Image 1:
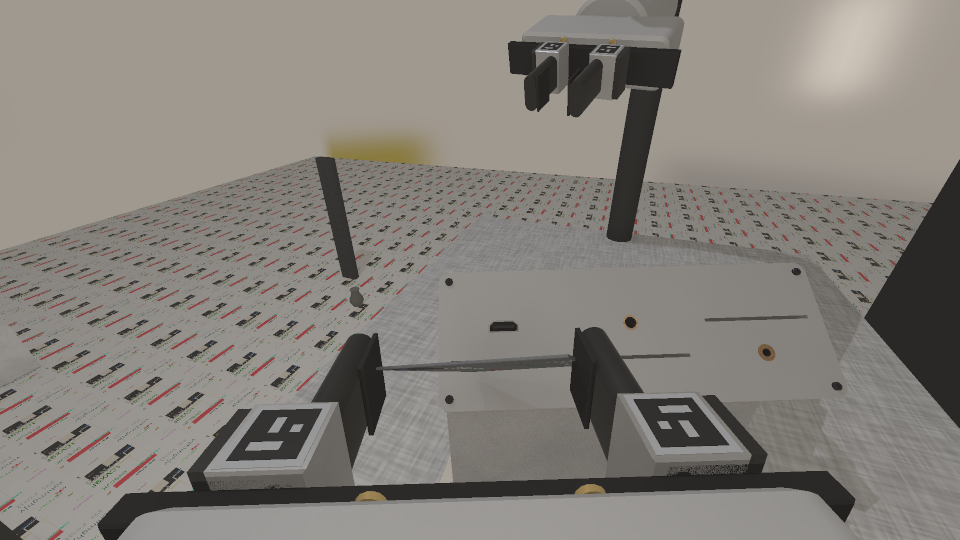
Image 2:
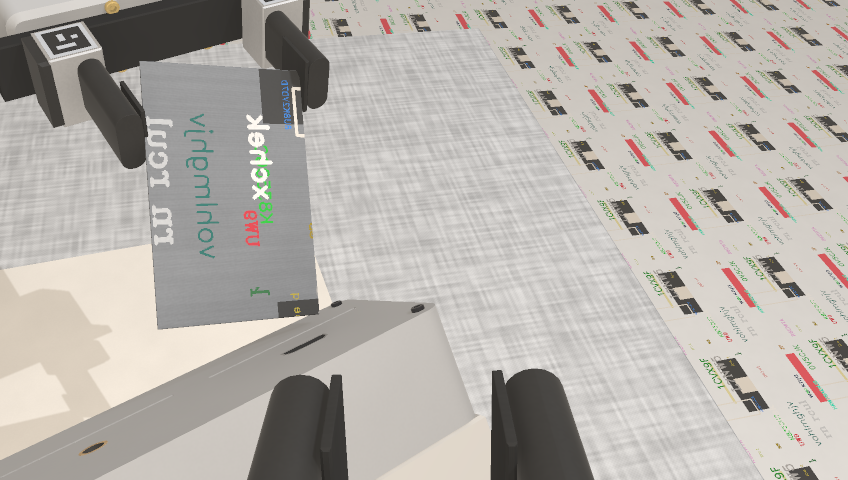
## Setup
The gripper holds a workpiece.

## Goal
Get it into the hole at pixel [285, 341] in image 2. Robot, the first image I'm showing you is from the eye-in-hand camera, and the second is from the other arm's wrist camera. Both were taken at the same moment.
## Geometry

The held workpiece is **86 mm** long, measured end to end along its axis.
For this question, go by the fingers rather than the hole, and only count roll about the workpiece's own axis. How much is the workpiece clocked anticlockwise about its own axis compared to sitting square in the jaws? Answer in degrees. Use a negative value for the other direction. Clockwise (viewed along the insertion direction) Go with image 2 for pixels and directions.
+1
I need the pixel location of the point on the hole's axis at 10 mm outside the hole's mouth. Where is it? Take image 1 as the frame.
(507, 358)
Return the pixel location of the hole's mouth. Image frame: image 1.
(505, 361)
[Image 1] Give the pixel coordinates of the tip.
(528, 367)
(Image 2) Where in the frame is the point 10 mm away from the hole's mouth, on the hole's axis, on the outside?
(274, 313)
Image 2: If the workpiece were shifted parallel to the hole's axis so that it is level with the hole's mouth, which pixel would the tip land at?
(254, 352)
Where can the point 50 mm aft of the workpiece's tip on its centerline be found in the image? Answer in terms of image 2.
(230, 171)
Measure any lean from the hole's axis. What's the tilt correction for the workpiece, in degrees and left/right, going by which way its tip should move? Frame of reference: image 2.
17° right
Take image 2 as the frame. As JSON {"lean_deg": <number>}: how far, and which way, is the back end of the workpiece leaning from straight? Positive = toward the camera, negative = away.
{"lean_deg": -10}
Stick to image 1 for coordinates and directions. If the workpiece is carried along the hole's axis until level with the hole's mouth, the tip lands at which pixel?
(525, 370)
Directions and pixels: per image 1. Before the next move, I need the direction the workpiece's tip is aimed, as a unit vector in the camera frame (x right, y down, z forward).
[0.32, 0.26, 0.91]
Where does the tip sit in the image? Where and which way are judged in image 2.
(242, 321)
